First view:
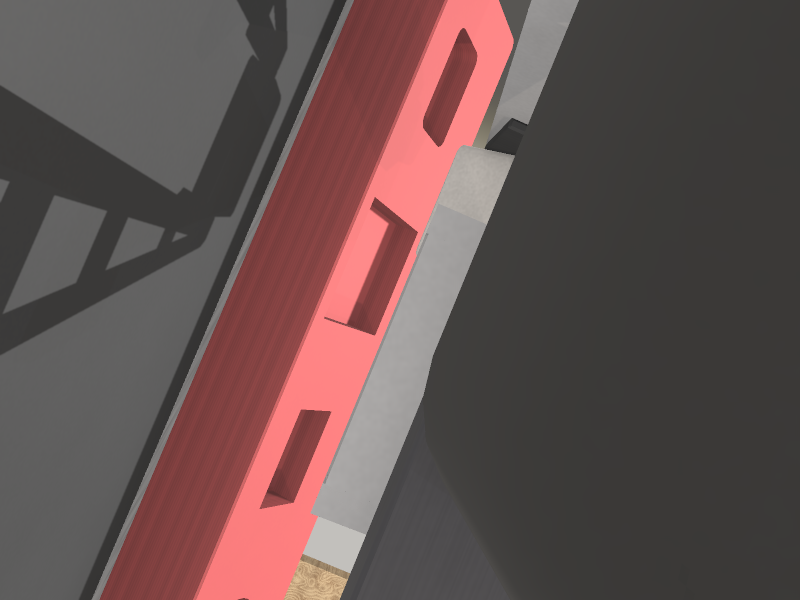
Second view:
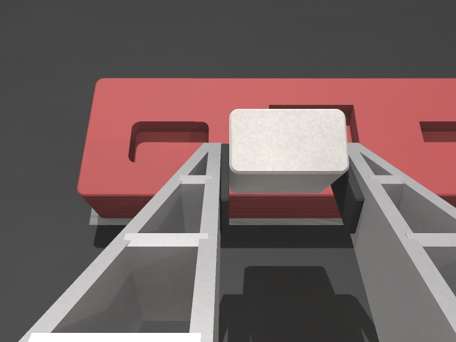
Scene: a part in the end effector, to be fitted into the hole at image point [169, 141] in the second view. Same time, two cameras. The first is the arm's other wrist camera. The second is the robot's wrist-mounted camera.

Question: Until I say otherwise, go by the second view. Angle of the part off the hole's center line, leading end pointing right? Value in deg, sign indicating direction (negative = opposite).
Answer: 1
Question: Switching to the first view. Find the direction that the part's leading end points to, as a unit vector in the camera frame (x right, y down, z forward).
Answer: [-0.77, -0.30, 0.56]
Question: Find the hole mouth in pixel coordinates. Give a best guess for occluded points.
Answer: (451, 89)
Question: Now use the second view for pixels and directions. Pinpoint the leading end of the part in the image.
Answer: (276, 167)
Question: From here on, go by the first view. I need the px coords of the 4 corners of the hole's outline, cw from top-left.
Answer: (462, 23), (479, 56), (440, 150), (420, 124)
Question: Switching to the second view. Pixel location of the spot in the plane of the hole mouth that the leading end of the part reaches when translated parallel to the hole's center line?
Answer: (268, 195)
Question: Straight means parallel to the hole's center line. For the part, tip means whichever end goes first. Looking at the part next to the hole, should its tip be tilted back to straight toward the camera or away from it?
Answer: Its tip should be tilted back toward the camera.
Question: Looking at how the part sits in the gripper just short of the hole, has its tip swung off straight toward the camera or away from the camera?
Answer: Its tip has swung 11° away from the camera.
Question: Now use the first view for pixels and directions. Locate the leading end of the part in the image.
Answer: (452, 211)
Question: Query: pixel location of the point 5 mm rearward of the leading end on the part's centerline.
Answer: (470, 216)
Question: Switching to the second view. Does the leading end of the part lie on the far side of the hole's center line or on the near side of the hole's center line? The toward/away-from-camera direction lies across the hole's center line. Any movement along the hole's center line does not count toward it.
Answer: near side
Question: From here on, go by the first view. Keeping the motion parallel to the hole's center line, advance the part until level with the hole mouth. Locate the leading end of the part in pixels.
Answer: (369, 184)
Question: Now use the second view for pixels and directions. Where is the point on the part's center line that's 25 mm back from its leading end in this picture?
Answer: (288, 140)
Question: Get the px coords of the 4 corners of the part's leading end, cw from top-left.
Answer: (231, 142), (319, 142), (322, 192), (231, 192)
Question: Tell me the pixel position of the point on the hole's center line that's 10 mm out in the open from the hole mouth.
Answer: (165, 127)
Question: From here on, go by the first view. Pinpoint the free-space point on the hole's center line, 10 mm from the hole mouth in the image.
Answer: (483, 97)
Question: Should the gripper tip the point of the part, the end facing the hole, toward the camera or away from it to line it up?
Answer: Toward the camera
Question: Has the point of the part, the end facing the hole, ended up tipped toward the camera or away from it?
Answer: Away from it
